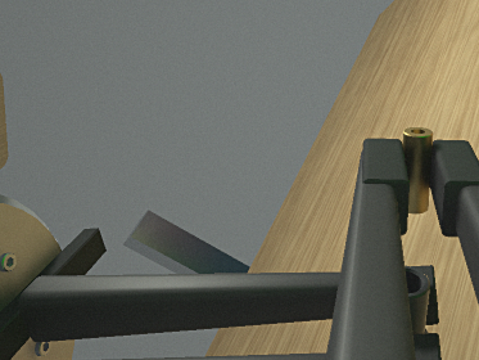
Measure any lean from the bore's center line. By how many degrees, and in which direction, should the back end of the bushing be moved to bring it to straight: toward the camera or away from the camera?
4°, toward the camera
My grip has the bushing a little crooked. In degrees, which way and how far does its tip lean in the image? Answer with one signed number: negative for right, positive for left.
-2°
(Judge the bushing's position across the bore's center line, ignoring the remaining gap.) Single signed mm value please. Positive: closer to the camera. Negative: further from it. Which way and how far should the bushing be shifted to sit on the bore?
13.2
